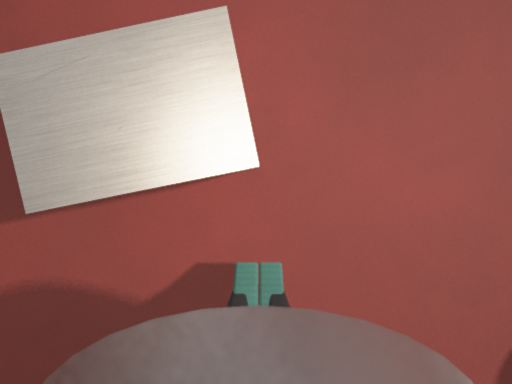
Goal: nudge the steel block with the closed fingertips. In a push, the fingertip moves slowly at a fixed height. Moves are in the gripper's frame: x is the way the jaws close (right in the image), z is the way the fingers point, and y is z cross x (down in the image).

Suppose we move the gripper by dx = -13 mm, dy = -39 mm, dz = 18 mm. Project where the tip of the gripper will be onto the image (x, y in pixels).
(212, 132)

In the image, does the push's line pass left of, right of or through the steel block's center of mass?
Right of it

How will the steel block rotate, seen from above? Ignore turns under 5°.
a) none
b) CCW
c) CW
b

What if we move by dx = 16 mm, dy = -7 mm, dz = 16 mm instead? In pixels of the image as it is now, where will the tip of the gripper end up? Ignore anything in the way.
(307, 229)
